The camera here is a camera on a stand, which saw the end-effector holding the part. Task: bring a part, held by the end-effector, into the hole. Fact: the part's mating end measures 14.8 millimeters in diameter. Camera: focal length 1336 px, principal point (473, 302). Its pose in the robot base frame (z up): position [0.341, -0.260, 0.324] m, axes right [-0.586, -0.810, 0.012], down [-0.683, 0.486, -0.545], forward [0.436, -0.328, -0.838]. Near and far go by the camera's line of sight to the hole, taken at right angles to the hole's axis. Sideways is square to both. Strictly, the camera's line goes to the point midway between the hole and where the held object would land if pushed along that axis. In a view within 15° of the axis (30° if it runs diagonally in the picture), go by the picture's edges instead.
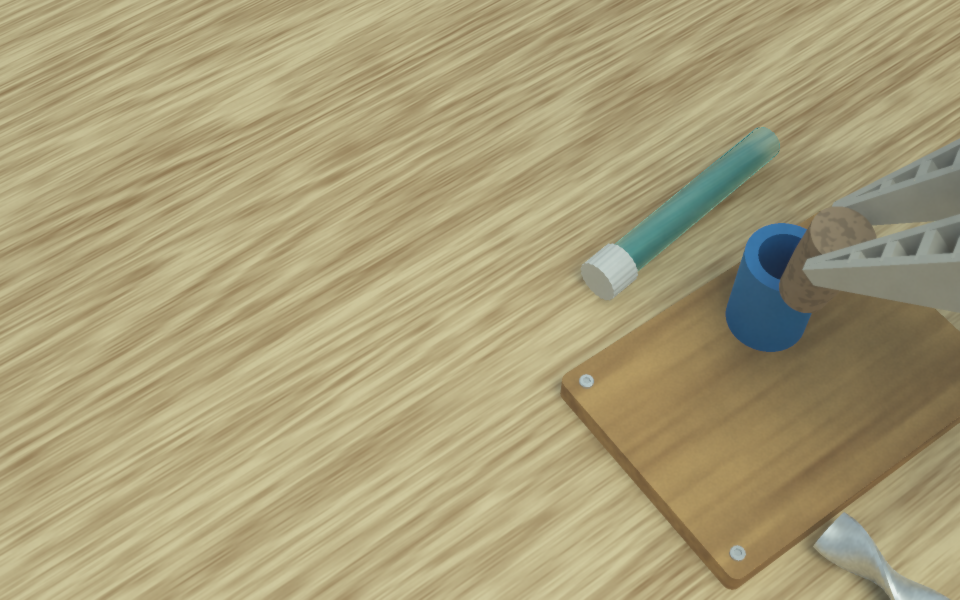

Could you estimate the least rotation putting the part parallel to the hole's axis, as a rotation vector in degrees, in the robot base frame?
[-1, 8, 0]
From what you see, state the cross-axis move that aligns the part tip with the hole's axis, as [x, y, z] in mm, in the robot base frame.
[14.6, -11.8, 0.0]
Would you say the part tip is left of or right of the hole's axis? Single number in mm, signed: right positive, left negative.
+6.7
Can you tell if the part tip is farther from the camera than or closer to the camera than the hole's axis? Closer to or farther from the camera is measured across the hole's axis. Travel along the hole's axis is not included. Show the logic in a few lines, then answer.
Tip at (803, 290), hole at (787, 257)
Gap along the axis ≈ 12.6 mm
Pushed straight in, it lands at (792, 317)
Its miss has a component of 54.8 px closer to the camera
Scale that way ≈ 3.13 px/mm
Offset = 54.8 / 3.13 = 17.5 mm
=> Closer
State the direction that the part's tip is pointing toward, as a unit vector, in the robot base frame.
[0.15, 0.02, -0.99]
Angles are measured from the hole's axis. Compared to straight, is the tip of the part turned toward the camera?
No
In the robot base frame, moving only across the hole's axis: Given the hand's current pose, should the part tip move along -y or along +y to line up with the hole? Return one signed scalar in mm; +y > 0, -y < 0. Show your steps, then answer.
Move right ≈ -6.7 mm, along [-0.86, -0.50, 0.00]
Move farther from the camera ≈ 17.5 mm, along [0.50, -0.86, 0.00]
y: -6.7 × -0.5 + 17.5 × -0.86 = -11.7 mm
=> -11.7
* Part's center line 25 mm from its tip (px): (840, 240)
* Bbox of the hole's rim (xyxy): [758, 233, 816, 281]
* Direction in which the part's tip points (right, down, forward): [-0.12, 0.45, 0.89]
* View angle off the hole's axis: 37°
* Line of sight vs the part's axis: 34°
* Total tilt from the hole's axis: 9°
